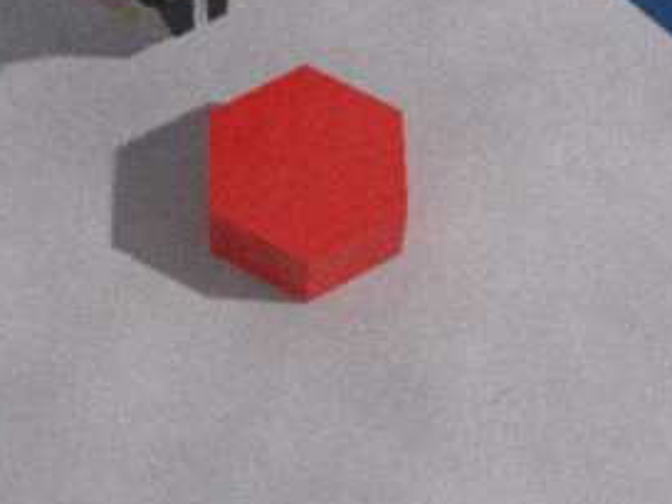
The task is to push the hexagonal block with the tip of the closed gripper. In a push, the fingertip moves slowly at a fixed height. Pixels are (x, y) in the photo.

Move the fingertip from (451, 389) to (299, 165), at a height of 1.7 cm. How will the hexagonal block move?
It slides along with almost no turn.
